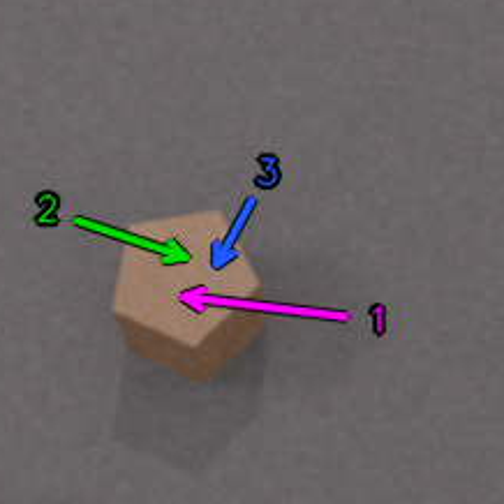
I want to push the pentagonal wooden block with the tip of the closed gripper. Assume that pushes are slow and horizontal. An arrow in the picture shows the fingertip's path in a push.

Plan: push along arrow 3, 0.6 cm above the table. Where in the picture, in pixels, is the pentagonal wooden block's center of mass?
(188, 295)

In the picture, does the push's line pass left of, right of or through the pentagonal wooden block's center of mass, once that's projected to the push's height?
Through it

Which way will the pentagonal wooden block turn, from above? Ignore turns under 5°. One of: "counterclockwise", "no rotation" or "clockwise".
no rotation
